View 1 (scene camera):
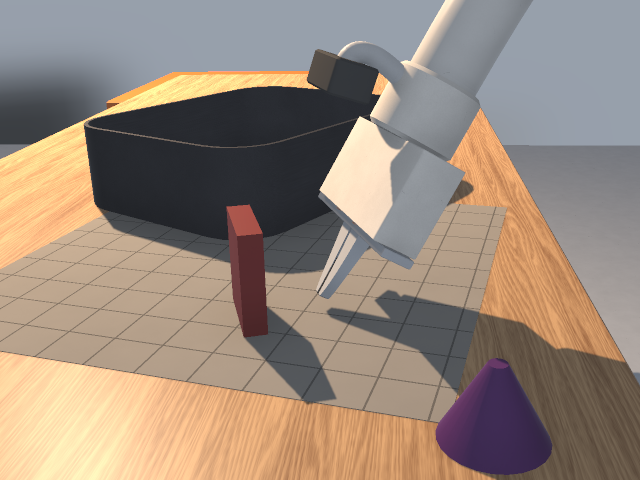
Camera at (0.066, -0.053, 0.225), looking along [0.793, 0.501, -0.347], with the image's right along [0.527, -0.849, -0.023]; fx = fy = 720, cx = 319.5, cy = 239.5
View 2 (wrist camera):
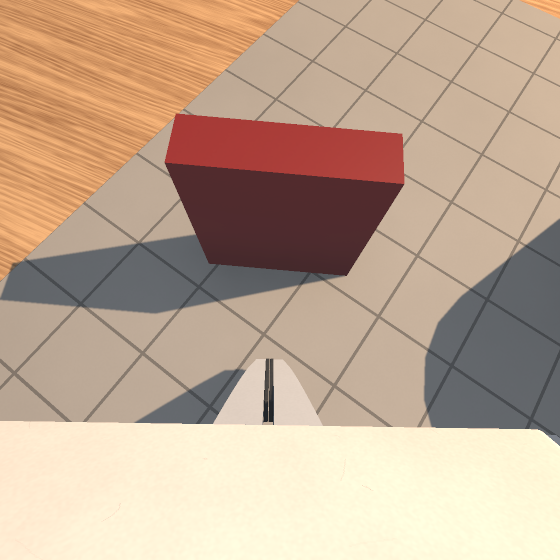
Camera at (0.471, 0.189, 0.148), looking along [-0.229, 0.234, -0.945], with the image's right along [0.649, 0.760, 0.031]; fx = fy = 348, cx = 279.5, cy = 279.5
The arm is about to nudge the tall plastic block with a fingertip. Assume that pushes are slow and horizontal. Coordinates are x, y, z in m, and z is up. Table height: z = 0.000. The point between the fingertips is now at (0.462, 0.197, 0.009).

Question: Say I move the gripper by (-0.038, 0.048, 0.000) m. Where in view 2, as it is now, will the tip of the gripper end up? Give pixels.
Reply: (298, 229)

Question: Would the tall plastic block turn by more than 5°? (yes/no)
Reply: yes

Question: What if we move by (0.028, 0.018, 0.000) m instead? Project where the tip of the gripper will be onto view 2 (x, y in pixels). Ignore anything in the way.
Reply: (352, 392)
